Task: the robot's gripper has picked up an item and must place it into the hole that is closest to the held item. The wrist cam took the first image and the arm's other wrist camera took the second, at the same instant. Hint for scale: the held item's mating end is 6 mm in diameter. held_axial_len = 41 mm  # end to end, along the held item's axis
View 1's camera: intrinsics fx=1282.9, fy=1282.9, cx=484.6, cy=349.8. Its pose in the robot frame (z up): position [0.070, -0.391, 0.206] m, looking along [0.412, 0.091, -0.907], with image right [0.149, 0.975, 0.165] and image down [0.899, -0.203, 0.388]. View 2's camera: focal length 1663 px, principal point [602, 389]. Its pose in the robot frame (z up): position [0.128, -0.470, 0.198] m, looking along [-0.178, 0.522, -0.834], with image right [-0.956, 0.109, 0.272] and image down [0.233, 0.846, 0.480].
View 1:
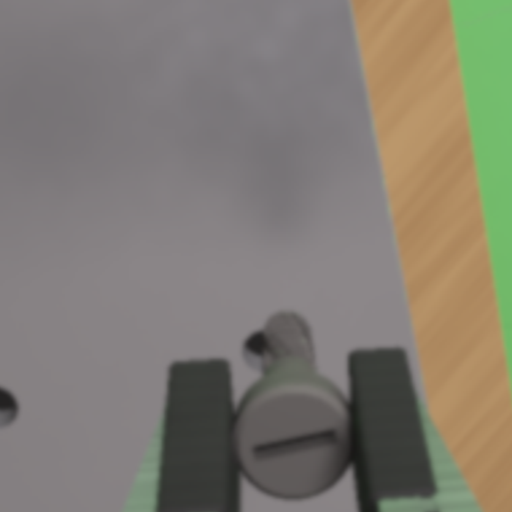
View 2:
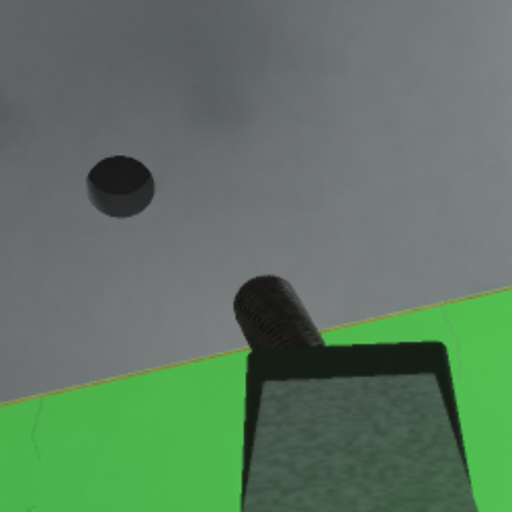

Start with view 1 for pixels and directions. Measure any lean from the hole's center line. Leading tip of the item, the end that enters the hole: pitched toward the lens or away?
Away
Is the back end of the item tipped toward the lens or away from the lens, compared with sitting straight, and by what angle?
Toward the lens, 7°
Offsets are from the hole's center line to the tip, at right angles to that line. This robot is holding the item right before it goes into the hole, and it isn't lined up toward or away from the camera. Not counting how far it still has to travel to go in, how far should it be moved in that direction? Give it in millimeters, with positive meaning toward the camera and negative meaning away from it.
-11.9 mm
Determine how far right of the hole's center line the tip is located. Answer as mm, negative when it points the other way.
2.9
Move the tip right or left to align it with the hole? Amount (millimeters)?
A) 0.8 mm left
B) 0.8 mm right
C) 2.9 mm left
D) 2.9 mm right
C
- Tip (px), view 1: [287, 333]
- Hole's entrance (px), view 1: [265, 351]
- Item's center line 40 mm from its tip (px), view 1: [294, 442]
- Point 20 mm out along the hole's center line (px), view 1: [267, 412]
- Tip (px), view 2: [264, 302]
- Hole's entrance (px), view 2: [120, 187]
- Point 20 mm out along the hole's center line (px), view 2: [127, 270]
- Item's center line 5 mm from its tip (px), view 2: [277, 326]
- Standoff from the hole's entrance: 22.6 mm
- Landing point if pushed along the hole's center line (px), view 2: [241, 207]
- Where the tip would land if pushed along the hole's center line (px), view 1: [282, 272]
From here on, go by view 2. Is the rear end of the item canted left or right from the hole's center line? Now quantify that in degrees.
Right, 7°
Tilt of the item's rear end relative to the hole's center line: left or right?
Right
